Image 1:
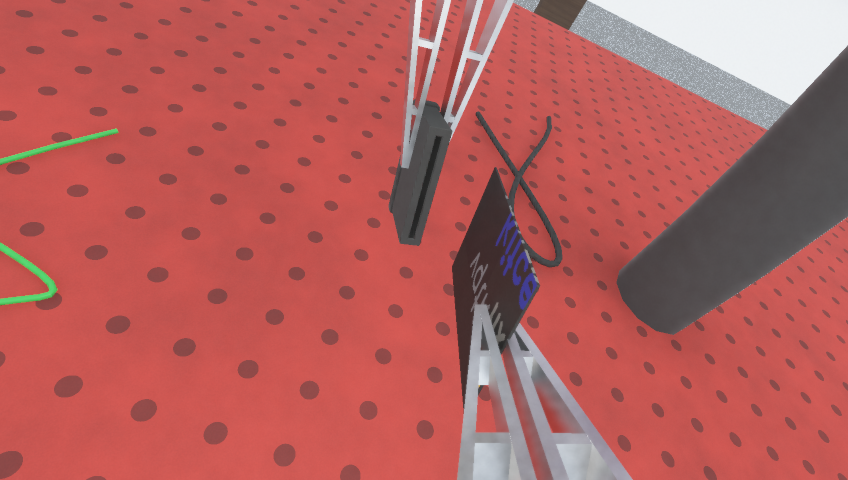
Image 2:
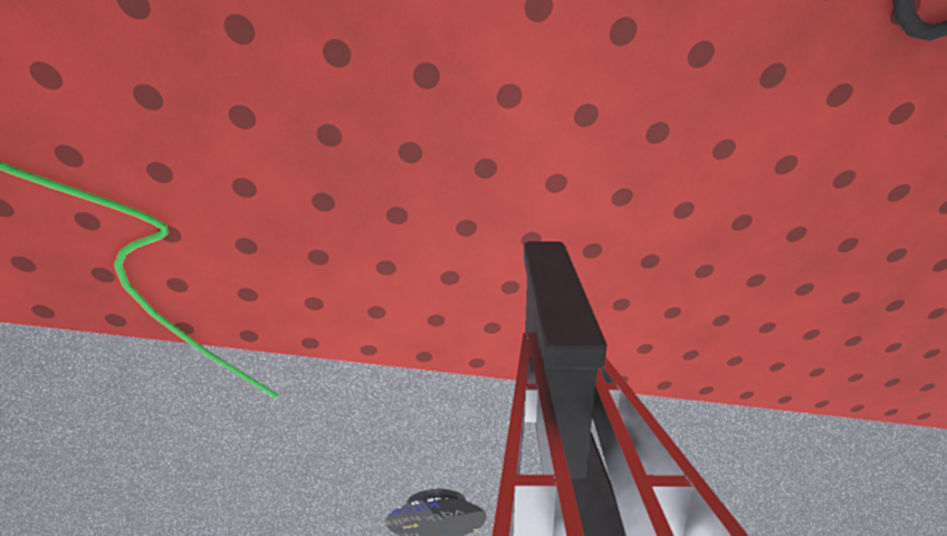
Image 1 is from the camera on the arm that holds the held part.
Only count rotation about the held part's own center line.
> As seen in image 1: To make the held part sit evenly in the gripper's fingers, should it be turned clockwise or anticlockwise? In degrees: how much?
Anticlockwise, 18°
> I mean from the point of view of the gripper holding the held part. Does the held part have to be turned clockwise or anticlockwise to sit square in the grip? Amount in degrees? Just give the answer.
Anticlockwise, 18°
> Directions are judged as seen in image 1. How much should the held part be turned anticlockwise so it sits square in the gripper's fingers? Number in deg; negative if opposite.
18
